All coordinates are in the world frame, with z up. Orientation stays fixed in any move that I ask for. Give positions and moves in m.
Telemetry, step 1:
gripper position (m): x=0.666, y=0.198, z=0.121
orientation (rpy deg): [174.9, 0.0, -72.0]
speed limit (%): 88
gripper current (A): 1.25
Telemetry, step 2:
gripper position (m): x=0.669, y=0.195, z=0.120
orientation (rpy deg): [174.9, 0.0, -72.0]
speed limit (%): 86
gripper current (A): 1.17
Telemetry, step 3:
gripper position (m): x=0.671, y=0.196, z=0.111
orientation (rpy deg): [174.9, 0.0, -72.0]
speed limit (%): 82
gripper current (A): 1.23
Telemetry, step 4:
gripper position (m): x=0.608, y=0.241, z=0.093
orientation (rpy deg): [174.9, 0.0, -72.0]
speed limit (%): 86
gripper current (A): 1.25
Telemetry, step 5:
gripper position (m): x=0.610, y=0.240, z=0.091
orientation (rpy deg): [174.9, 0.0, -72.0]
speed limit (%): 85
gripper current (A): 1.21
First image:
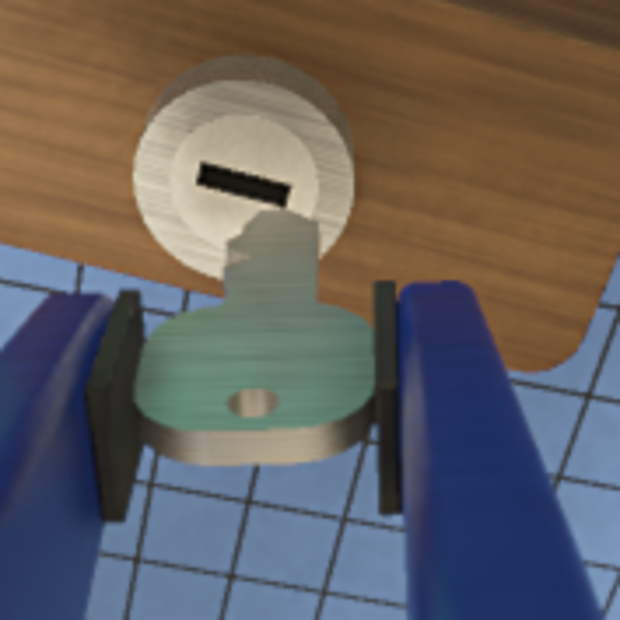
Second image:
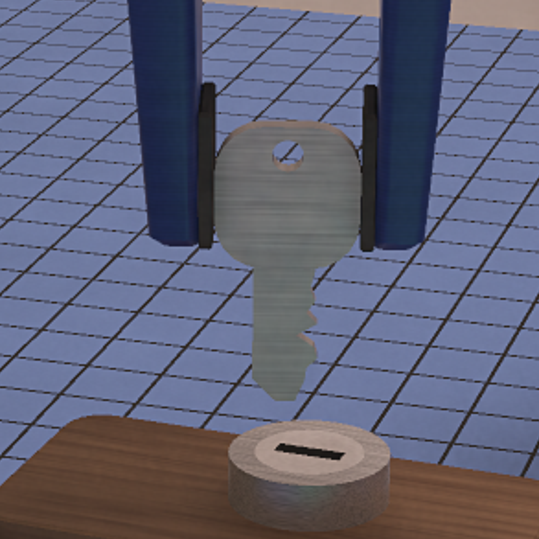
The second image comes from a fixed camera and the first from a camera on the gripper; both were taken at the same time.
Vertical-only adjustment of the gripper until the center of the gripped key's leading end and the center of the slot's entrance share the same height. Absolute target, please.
x=0.610, y=0.240, z=0.083
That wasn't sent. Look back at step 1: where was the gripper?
x=0.666, y=0.198, z=0.121
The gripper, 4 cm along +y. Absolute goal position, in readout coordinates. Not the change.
x=0.610, y=0.280, z=0.091
